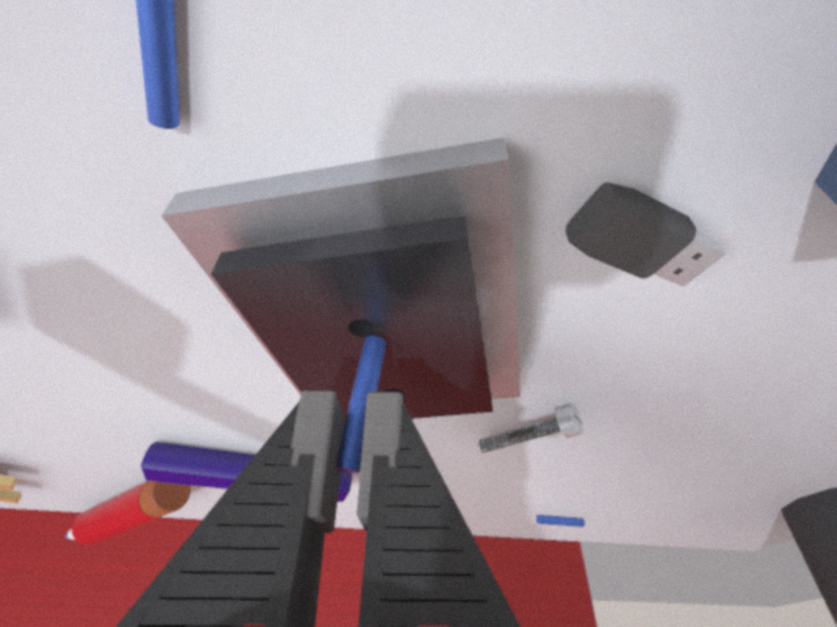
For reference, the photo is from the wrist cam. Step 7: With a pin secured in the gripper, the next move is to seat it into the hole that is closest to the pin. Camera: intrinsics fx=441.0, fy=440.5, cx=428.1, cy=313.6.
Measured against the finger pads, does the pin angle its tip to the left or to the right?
Right
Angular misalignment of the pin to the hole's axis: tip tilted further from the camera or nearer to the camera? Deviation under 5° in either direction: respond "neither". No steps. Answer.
Nearer
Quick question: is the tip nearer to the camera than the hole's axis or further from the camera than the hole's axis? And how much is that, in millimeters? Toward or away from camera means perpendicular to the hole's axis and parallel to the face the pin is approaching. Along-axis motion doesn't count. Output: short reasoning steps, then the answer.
Tip at (375, 341), hole at (362, 328)
Gap along the axis ≈ 2.2 mm
Pushed straight in, it lands at (376, 333)
Its miss has a component of 3.9 px further from the camera
Scale that way ≈ 2.63 px/mm
Offset = 3.9 / 2.63 = 1.5 mm
Answer: Further, 1.5 mm
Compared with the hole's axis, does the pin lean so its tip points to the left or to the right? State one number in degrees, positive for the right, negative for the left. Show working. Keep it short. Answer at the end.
Tip at (375, 341)
20 mm back along its center line: (357, 424)
If it were straight, that would be at (367, 418)
The difference has a component of 9.7 px to the left
At about 4.83 px/mm, that's 9.7 / 4.83 = 2.0 mm
Its rear end leans asin(2.0 / 20) = 6° that way, so its tip points to the right
Answer: 6
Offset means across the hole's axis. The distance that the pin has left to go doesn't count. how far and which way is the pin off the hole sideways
3.4 mm right
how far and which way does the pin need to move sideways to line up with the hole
3.4 mm left
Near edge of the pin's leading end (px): (376, 336)
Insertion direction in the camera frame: [0.00, -0.75, 0.66]
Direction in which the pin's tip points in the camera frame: [0.14, -0.86, 0.50]
